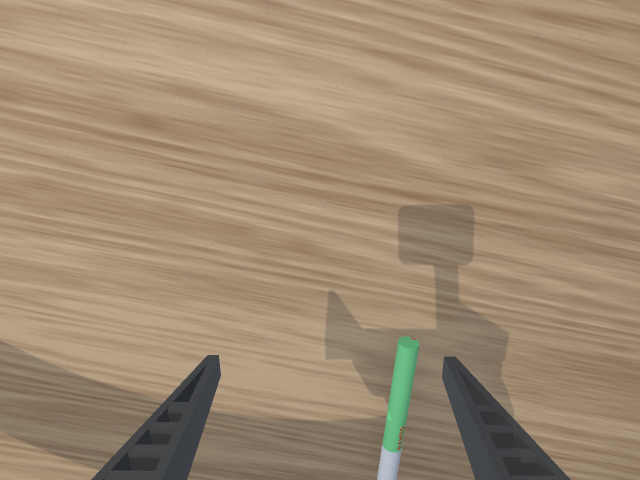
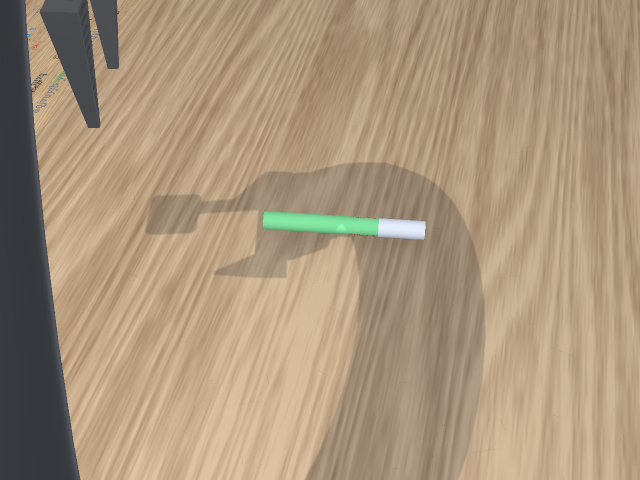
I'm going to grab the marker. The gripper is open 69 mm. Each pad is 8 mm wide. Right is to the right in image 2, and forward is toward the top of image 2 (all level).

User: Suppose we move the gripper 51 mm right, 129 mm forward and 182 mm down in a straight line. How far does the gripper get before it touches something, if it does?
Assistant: About 223 mm
